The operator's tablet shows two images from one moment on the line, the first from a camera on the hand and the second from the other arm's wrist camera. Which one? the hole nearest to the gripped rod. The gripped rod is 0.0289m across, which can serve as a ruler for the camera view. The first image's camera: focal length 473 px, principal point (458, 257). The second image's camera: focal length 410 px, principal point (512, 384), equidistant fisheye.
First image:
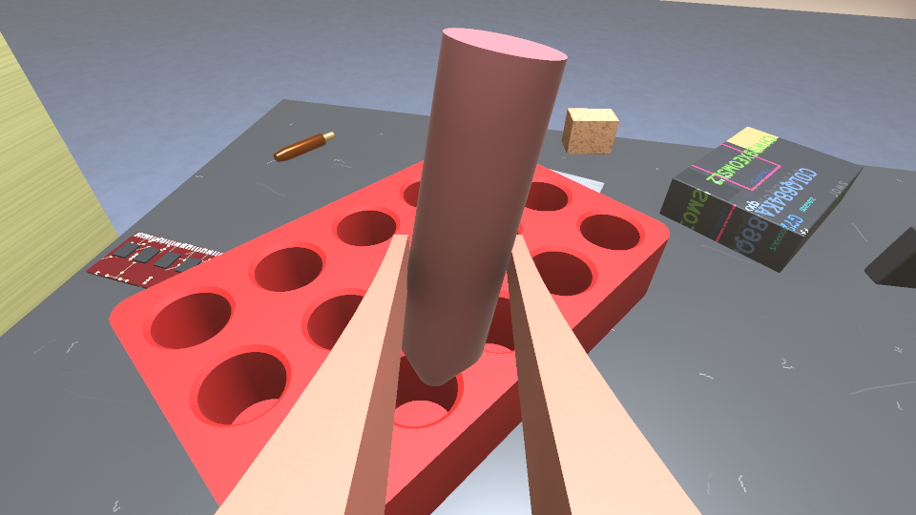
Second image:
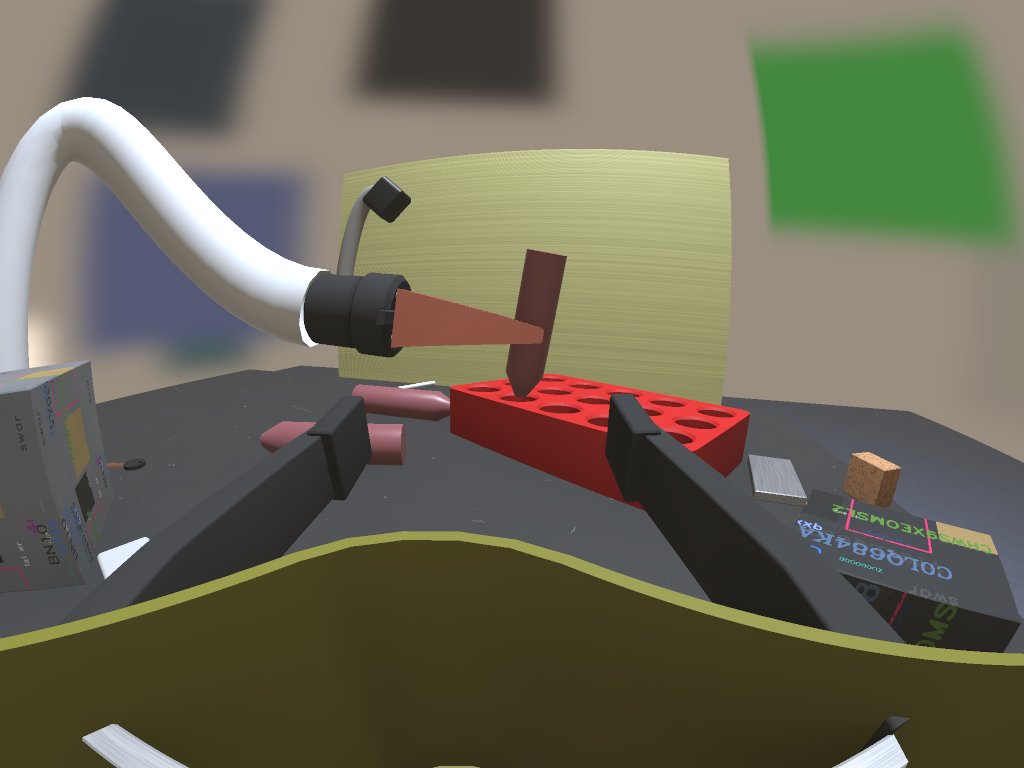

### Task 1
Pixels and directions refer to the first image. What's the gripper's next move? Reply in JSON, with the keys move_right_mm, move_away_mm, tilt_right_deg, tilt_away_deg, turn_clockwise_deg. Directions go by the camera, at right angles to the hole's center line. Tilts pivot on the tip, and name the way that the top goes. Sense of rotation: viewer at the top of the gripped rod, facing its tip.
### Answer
{"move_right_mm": -6.0, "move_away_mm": -1.2, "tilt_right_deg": -10, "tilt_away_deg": -8, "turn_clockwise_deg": 0}
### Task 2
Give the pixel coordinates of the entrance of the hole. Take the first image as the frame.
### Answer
(416, 384)
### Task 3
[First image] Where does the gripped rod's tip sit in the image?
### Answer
(433, 375)
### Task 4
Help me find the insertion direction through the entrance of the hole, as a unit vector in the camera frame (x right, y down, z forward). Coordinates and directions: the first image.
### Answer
[-0.02, 0.75, 0.66]
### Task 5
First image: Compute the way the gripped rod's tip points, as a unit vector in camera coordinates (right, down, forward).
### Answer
[-0.18, 0.82, 0.54]
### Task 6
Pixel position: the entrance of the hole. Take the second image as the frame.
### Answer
(518, 397)
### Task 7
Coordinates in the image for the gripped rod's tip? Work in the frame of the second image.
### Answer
(520, 394)
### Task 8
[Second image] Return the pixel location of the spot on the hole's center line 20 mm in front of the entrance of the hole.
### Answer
(519, 371)
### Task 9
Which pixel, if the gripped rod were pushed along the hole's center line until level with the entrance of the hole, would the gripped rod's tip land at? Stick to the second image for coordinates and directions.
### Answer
(520, 398)
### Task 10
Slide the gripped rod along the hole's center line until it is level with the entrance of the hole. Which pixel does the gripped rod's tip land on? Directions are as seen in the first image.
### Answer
(433, 380)
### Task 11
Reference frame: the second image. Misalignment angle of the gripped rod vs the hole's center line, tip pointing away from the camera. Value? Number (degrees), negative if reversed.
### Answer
9
